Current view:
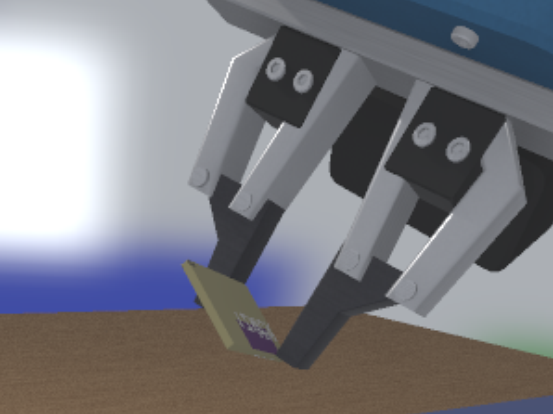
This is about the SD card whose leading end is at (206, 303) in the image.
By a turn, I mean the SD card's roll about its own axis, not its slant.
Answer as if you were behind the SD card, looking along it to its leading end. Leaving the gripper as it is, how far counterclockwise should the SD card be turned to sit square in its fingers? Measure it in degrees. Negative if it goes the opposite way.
-25

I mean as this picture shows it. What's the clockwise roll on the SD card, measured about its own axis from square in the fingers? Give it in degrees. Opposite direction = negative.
25

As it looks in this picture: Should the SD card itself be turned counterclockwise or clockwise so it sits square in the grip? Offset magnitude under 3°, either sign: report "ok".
counterclockwise

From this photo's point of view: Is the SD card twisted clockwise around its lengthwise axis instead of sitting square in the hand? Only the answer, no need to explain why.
yes
